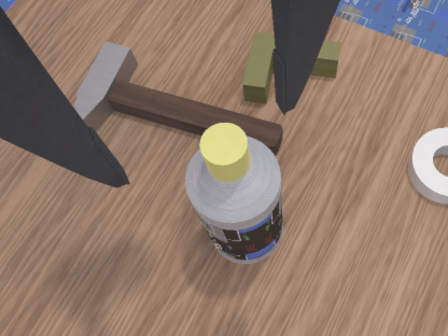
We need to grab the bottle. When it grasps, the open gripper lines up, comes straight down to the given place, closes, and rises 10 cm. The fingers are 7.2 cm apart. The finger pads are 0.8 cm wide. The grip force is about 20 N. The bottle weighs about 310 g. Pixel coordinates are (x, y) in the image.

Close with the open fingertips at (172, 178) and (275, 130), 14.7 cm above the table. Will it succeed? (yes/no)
yes
